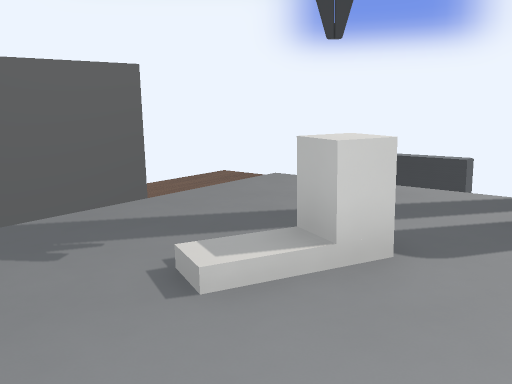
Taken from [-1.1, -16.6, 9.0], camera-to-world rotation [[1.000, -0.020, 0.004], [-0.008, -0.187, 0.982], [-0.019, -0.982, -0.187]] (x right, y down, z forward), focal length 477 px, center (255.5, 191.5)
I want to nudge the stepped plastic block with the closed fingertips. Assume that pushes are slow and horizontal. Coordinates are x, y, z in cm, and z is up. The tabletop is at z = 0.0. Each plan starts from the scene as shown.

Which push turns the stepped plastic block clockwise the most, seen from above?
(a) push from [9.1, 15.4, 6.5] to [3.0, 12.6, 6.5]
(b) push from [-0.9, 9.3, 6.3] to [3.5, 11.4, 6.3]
(b)
